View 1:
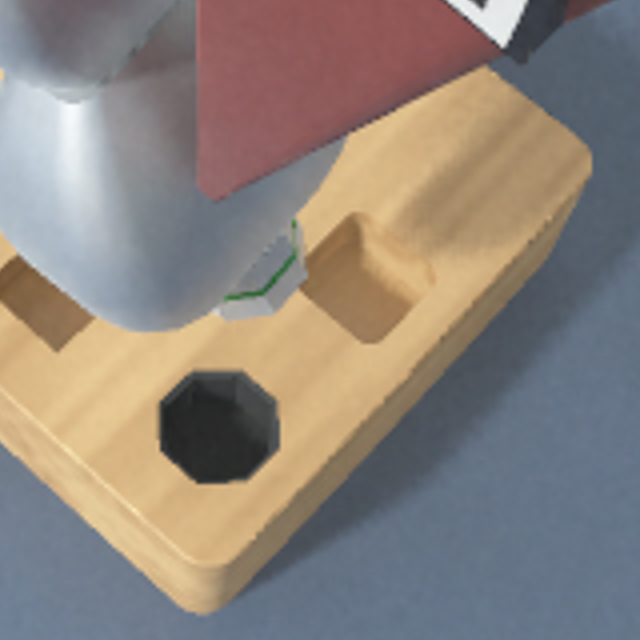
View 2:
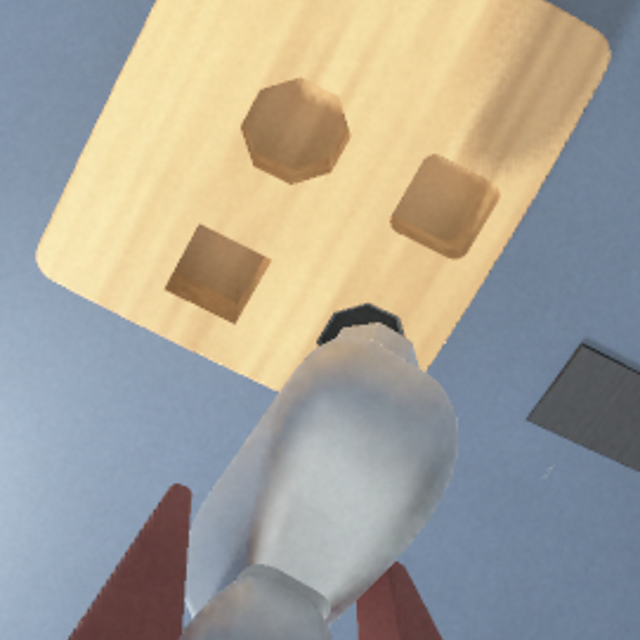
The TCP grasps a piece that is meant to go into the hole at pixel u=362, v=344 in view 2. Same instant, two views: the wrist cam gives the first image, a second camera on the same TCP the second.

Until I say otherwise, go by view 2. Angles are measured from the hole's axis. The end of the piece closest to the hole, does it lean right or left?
It leans right.

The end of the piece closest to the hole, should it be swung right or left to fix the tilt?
It should be swung left.

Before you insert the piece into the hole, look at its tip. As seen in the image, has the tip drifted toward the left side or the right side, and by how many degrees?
The right side, 17 degrees

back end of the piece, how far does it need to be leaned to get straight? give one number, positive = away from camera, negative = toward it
-3°

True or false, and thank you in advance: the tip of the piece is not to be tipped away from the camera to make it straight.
False

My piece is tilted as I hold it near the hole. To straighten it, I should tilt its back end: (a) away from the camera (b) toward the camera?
b

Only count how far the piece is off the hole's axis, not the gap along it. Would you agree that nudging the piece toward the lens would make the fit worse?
Yes

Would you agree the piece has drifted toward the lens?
Yes

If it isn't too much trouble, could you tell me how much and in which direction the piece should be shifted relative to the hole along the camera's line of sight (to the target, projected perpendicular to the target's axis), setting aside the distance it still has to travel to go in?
10 mm away from the camera
